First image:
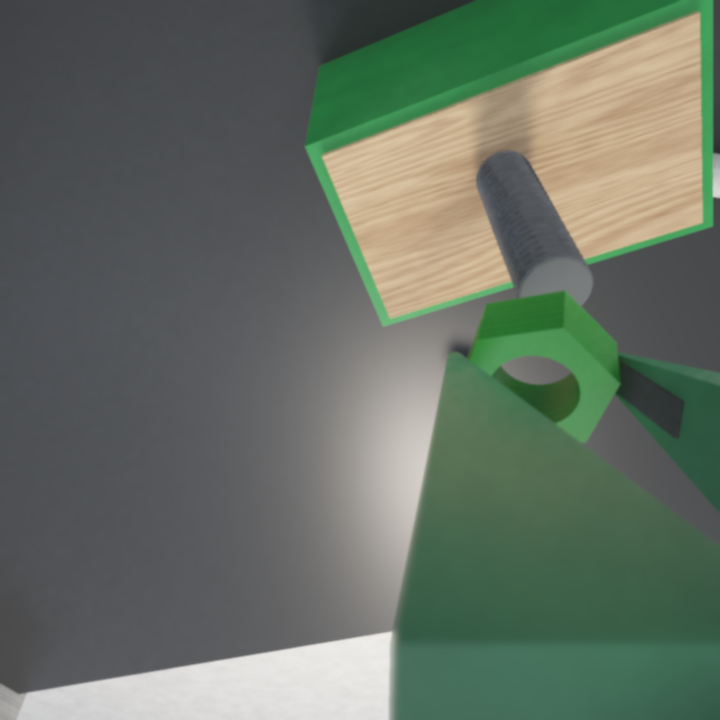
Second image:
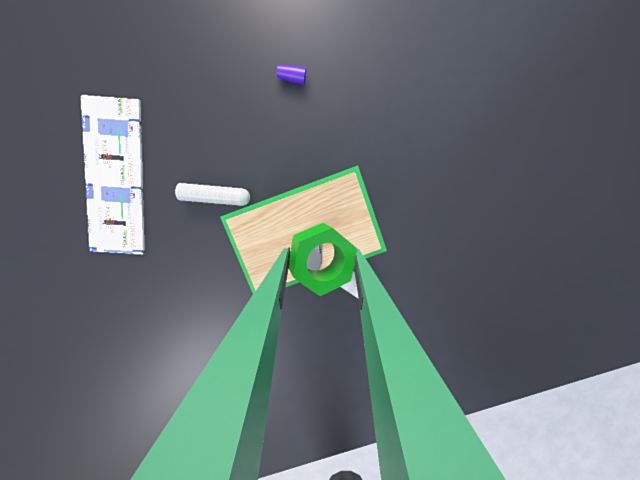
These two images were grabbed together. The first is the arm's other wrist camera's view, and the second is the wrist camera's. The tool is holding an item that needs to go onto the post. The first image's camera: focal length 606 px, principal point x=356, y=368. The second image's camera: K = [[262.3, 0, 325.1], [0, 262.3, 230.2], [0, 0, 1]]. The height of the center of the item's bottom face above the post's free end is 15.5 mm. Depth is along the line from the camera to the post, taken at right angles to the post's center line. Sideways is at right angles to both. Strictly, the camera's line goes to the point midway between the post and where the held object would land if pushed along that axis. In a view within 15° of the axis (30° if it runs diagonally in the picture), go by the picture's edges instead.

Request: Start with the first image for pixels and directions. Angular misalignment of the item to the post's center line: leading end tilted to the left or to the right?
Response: right

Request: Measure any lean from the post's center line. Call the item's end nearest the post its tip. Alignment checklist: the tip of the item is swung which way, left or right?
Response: right

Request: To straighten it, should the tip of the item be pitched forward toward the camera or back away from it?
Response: The tip should be pitched forward toward the camera.

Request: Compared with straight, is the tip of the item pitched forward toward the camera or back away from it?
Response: The tip is pitched back away from the camera.

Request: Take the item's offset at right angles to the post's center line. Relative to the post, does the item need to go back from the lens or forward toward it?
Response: Forward toward the lens, 4.1 mm.
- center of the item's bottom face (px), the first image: x=537, y=351
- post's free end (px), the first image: x=555, y=290
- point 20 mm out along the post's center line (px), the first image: x=577, y=336
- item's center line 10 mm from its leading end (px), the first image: x=535, y=374
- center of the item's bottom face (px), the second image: x=317, y=253
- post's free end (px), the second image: x=307, y=260
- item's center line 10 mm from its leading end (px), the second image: x=322, y=258
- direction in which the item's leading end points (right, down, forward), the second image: [-0.30, -0.19, 0.94]
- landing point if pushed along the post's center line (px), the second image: x=317, y=248
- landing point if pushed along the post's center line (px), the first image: x=524, y=316
